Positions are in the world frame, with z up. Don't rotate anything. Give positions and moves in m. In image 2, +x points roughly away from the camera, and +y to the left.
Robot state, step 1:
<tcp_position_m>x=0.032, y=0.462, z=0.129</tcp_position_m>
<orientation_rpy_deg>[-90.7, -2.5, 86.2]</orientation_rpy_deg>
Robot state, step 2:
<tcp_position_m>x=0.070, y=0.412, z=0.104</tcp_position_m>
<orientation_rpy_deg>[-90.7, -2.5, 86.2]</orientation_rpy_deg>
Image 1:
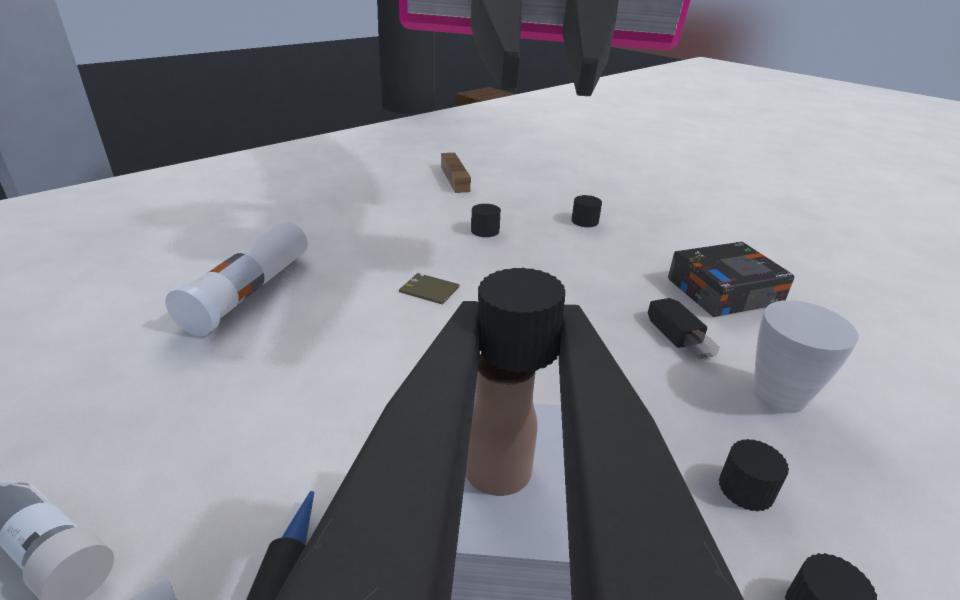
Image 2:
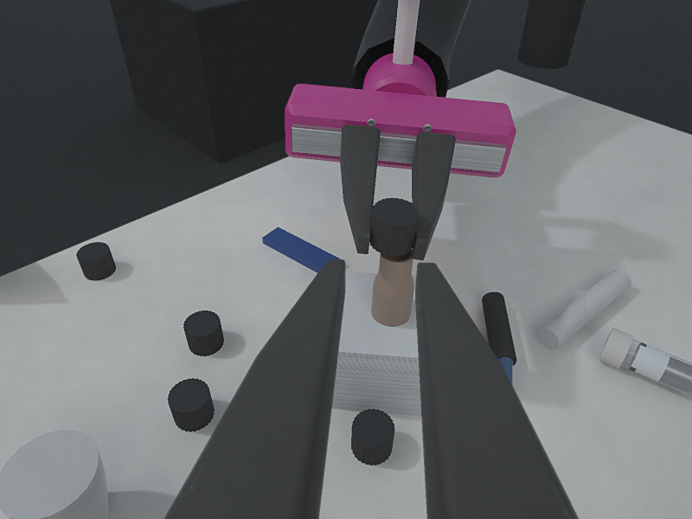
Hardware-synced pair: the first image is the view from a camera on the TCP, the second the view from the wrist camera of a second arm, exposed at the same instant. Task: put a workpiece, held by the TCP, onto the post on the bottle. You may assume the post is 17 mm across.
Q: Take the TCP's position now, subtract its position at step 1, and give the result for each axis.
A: x=0.038, y=-0.050, z=-0.025

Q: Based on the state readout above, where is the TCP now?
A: x=0.070, y=0.412, z=0.104

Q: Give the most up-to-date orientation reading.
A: [-90.7, -2.5, 86.2]

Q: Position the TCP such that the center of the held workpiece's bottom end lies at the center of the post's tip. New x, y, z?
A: x=0.070, y=0.409, z=0.097
